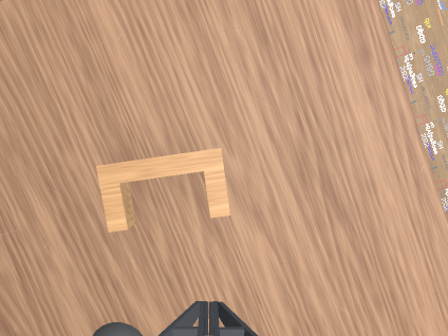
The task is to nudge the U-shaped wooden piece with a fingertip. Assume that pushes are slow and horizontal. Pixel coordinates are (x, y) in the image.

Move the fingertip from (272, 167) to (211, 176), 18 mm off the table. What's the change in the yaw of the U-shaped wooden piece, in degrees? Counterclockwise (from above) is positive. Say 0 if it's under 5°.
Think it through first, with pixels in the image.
In the image, it goes mostly left.
The center of mass is at (164, 180).
The push's line passes through the center of mass.
Pushing left, through the center of mass, slides it with almost no turn.
Answer: 0
